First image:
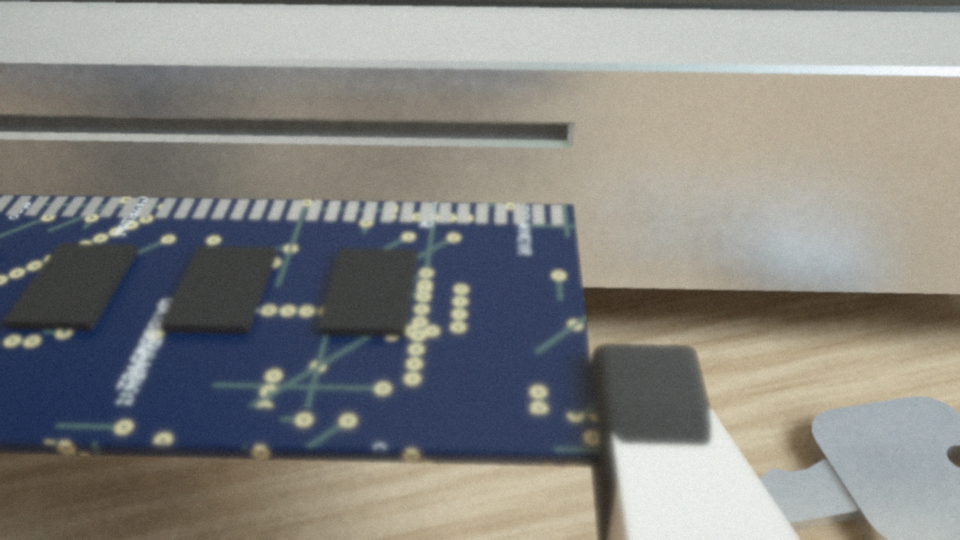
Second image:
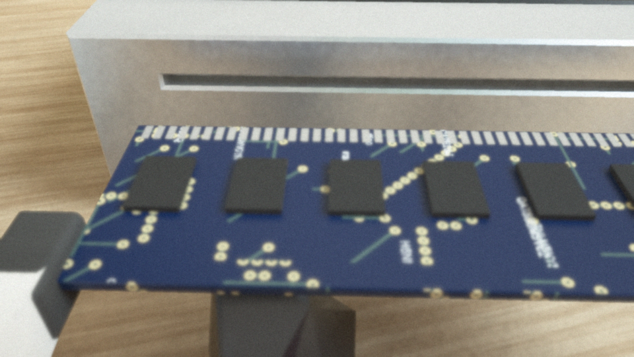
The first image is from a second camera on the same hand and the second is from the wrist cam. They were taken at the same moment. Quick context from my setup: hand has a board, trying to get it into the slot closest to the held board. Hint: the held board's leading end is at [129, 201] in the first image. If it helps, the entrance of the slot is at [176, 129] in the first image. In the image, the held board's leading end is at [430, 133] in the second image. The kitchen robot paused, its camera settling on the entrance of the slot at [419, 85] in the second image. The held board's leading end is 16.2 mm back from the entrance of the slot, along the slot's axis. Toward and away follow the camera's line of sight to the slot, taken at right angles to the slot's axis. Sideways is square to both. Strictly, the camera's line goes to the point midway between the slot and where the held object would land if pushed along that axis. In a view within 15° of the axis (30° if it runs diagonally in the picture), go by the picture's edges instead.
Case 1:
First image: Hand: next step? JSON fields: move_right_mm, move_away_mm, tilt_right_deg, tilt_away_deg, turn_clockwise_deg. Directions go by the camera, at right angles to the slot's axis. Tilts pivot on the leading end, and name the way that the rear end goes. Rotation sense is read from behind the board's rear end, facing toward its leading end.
{"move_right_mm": 0.0, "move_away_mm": 0.0, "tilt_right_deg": 0, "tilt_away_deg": 0, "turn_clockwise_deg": 0}
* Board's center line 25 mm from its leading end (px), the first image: [22, 364]
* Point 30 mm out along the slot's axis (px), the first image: [76, 281]
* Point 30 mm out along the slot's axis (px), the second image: [443, 186]
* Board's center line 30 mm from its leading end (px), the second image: [463, 270]
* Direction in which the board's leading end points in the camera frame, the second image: [0.03, -0.63, 0.78]
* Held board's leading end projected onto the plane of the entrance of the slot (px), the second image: [419, 85]
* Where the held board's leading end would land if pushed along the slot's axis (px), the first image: [176, 129]
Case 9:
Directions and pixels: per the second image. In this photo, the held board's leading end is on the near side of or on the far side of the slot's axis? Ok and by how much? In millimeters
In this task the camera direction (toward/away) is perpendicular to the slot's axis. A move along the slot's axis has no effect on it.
0.0 mm
